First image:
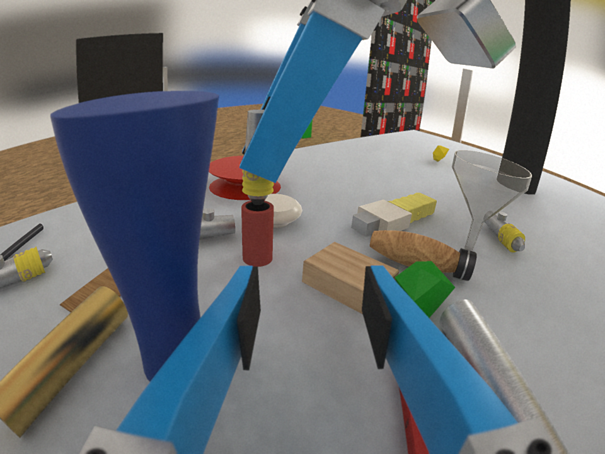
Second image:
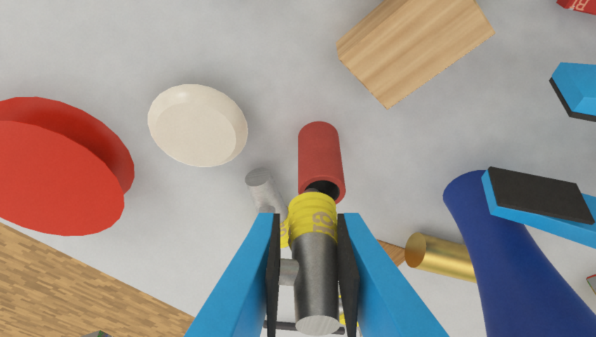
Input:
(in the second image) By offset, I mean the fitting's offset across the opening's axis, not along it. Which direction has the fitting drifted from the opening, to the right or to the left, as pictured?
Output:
It has drifted to the left.
